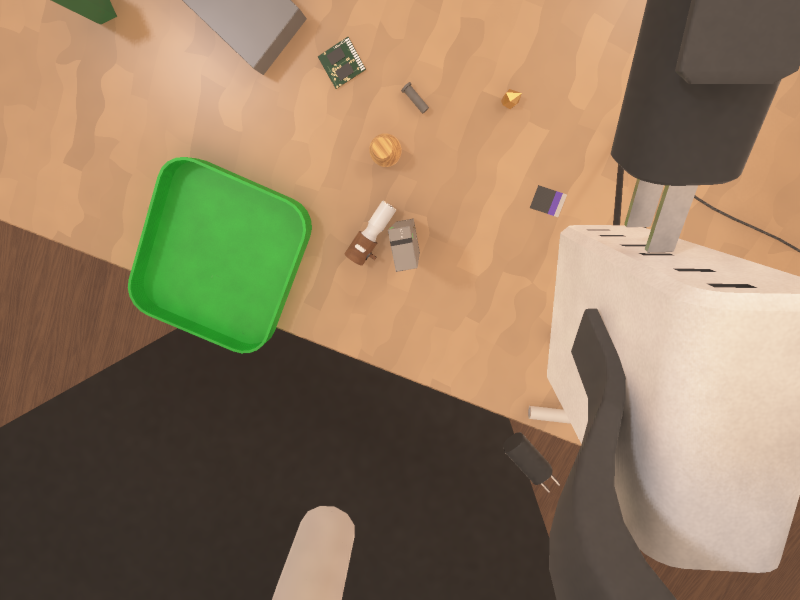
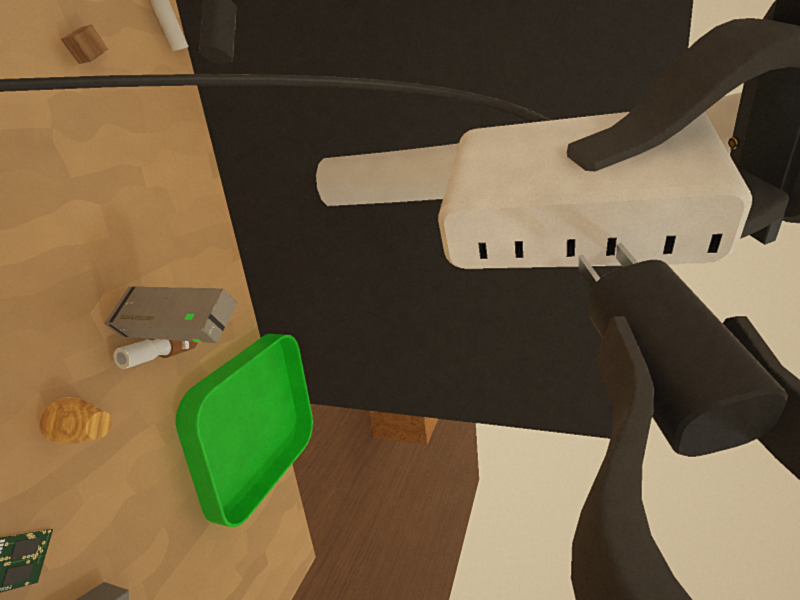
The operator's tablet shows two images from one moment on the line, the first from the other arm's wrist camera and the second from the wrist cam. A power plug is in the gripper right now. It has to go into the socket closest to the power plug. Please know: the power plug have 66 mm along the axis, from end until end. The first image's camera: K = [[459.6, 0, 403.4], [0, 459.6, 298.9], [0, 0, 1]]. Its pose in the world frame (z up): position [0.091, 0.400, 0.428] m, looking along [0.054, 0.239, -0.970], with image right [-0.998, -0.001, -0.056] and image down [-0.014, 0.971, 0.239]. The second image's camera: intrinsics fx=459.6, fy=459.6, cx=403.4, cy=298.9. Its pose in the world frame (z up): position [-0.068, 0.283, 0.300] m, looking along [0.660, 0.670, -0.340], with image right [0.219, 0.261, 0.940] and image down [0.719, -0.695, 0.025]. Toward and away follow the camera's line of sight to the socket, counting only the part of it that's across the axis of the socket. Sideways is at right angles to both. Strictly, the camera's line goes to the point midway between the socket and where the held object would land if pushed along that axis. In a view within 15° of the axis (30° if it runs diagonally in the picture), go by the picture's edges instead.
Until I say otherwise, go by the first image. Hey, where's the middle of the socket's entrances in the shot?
(645, 249)

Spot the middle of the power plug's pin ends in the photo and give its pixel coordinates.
(647, 238)

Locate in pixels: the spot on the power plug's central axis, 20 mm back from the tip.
(672, 160)

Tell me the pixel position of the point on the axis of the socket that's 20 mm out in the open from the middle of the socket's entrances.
(657, 169)

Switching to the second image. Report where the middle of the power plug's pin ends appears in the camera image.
(599, 255)

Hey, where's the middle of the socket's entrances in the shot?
(590, 247)

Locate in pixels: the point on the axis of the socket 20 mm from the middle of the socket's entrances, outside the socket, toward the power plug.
(594, 287)

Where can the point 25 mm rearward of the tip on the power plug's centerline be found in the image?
(637, 305)

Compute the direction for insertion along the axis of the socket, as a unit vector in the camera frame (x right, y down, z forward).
[0.21, -0.70, 0.69]

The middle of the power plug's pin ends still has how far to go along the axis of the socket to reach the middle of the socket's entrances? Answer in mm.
3.3 mm

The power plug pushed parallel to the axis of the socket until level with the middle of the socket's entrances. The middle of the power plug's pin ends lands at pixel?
(598, 249)

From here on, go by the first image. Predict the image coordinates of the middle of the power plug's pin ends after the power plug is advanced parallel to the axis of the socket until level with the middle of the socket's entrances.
(645, 251)

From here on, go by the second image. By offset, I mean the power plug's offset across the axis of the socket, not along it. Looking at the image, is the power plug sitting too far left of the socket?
No

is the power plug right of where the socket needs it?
yes

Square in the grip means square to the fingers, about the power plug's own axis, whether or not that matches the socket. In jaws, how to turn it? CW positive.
+14°

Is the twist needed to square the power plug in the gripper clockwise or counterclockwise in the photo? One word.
clockwise

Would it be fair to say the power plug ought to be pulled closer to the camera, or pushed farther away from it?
pulled

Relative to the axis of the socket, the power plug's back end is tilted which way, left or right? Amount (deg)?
Right, 20°

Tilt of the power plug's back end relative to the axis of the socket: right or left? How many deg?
Right, 20°
